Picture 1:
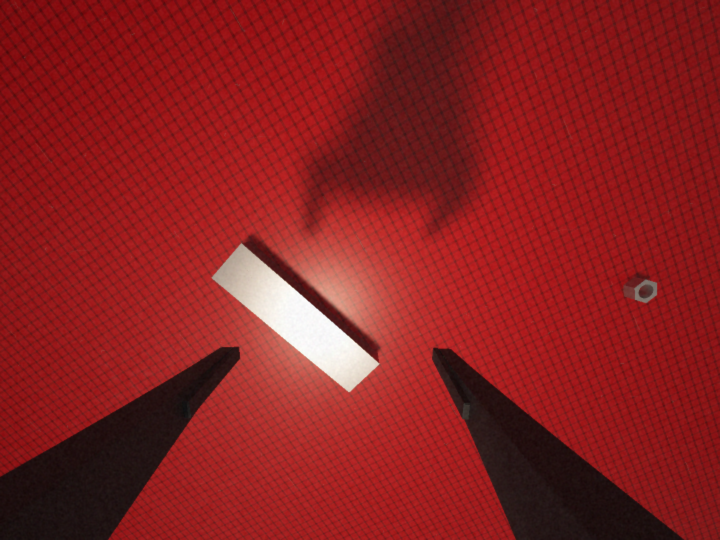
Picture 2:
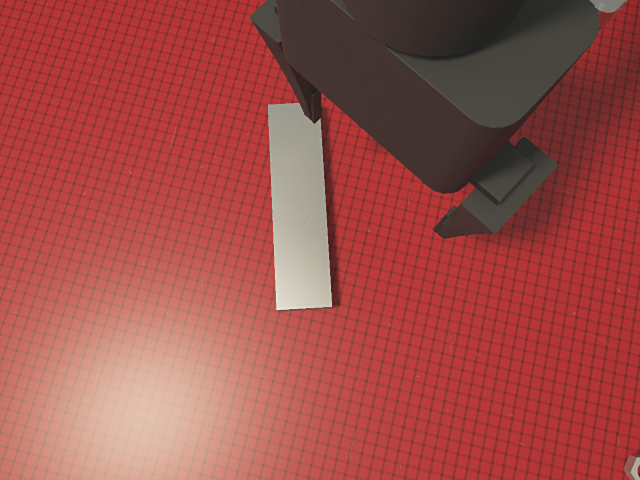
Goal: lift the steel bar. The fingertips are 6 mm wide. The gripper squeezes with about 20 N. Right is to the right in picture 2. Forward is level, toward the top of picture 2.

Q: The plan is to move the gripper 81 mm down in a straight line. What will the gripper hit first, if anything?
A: Nothing
